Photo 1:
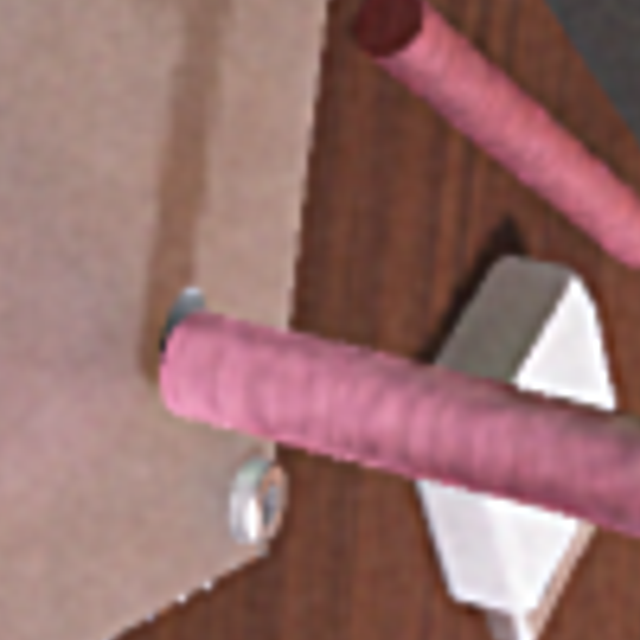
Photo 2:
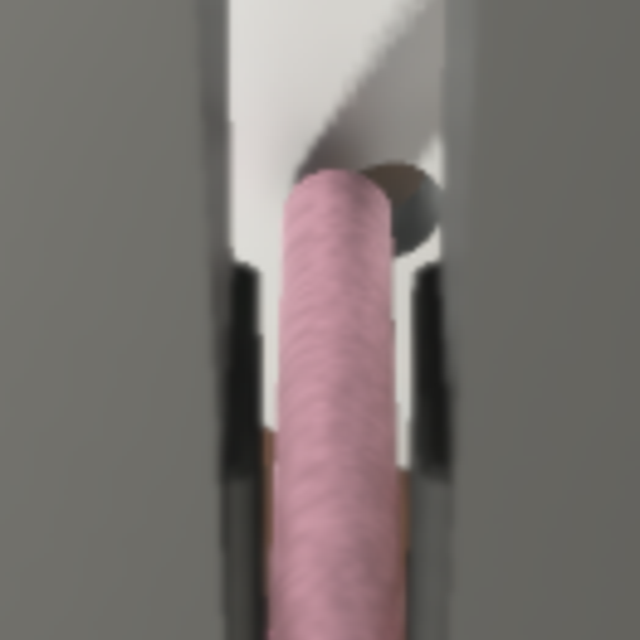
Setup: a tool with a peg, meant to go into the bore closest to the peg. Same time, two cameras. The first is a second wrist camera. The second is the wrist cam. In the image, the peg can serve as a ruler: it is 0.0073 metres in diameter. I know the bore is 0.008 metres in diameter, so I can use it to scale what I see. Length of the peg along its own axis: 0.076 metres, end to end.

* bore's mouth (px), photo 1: (183, 344)
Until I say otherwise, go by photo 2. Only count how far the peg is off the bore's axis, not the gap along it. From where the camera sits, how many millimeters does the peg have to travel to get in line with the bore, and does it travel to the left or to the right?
3.3 mm, to the right
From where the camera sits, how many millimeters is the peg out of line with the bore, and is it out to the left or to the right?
3.3 mm, to the left
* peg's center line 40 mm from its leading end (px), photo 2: (336, 569)
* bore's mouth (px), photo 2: (386, 212)
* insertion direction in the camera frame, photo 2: [-0.20, -0.70, 0.69]
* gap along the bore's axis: 2.9 mm
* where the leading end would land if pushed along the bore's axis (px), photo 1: (155, 356)
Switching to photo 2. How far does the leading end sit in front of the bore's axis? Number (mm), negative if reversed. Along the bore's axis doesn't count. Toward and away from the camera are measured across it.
3.1
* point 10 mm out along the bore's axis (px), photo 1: (314, 368)
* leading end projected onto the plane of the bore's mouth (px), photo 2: (328, 194)
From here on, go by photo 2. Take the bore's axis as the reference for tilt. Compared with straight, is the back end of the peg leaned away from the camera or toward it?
Toward the camera
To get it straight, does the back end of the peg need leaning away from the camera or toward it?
Away from the camera
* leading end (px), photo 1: (193, 363)
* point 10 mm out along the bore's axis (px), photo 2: (418, 299)
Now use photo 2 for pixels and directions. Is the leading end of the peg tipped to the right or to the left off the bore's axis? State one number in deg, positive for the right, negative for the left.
9
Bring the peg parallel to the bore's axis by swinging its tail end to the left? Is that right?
no
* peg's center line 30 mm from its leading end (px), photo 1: (574, 459)
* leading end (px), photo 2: (336, 218)
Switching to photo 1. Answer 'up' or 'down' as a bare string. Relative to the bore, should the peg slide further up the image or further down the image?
up
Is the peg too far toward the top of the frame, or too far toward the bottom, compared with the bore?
Too far toward the bottom
